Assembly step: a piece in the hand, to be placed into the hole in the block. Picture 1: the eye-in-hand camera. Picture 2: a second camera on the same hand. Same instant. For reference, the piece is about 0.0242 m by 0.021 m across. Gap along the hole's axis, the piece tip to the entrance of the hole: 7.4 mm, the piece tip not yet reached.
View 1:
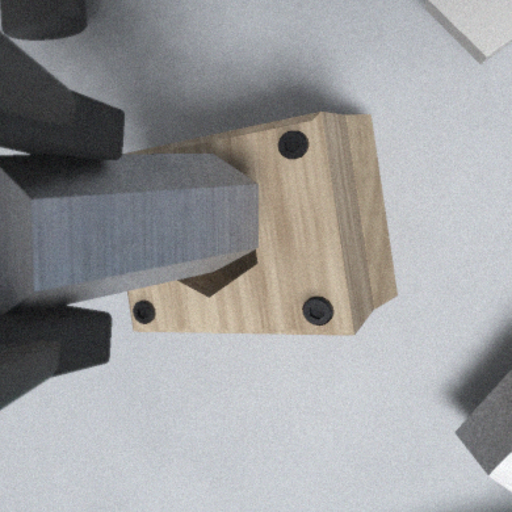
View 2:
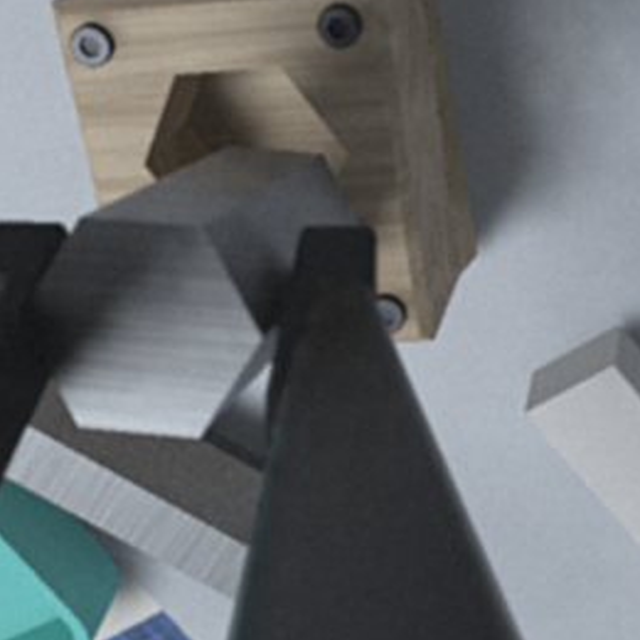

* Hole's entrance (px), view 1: (199, 235)
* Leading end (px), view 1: (213, 213)
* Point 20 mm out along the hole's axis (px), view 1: (155, 249)
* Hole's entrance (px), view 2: (243, 159)
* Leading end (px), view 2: (274, 230)
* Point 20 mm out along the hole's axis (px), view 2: (195, 218)
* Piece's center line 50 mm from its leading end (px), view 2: (147, 323)
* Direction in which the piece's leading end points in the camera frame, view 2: [0.13, -0.21, 0.97]
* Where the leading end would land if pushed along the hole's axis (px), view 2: (289, 208)
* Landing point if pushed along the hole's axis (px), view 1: (227, 209)

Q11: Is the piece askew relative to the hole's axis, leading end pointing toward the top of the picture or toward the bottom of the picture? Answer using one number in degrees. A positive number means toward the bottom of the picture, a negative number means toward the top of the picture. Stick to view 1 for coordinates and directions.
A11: 5

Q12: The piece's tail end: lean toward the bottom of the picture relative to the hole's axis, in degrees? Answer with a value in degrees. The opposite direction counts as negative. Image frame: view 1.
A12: -5

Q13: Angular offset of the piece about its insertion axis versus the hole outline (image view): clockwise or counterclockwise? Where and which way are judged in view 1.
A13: clockwise

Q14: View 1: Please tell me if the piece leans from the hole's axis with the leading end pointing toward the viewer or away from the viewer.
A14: Toward

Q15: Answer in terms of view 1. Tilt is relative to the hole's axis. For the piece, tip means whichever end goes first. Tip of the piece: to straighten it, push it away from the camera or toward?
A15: Away

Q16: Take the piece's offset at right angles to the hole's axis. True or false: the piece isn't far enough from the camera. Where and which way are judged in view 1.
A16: True

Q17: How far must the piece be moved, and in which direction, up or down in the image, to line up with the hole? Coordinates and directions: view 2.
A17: 6.6 mm up

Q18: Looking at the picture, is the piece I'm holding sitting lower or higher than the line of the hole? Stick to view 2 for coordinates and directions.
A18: lower
